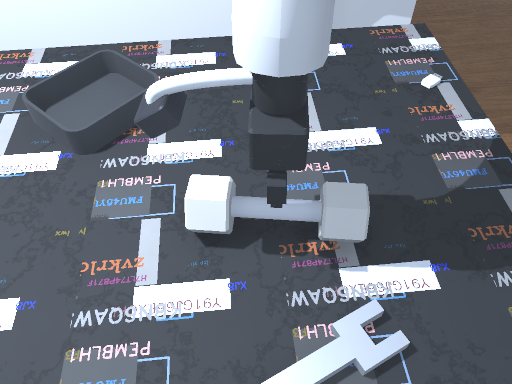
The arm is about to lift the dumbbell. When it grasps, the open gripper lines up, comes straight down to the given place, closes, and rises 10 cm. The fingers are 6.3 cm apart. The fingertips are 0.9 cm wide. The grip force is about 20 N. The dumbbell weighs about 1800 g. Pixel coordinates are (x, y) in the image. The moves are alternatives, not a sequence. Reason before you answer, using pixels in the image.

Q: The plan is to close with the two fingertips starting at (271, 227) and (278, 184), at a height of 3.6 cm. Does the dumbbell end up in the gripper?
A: Way in: clear.
The fingers overlap it by 0.6 cm from their tips.
They meet a corner or a slope.
That's too steep for friction to hold.
Answer: No

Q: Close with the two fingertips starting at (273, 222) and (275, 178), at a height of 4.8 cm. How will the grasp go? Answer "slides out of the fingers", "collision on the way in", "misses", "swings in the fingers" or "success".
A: Way in: clear.
Between the pads: nothing. They close 0.5 cm short of it.
Answer: misses
